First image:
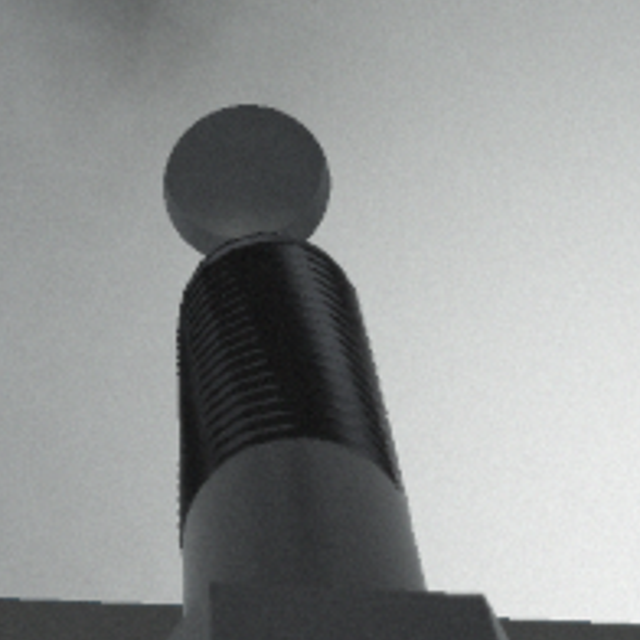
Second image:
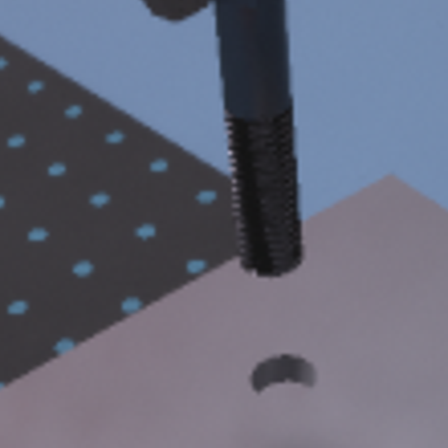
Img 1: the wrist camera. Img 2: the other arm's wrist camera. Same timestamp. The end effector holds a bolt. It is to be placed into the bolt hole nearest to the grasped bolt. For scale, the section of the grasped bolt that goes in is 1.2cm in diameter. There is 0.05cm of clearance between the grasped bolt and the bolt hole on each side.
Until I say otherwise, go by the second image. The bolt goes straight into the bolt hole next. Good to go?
Yes. It's lined up and straight, so slide it straight in.
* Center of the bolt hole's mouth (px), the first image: [246, 186]
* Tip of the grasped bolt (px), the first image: [268, 317]
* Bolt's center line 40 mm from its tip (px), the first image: [304, 596]
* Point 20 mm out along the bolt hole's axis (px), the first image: [258, 267]
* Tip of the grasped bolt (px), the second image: [271, 258]
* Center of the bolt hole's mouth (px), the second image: [283, 377]
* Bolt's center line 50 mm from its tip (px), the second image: [251, 18]
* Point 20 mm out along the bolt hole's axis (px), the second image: [276, 300]
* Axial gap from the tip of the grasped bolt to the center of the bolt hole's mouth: 3.00 cm
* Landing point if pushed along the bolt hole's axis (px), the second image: [282, 377]
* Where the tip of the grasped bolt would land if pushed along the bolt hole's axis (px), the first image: [249, 187]
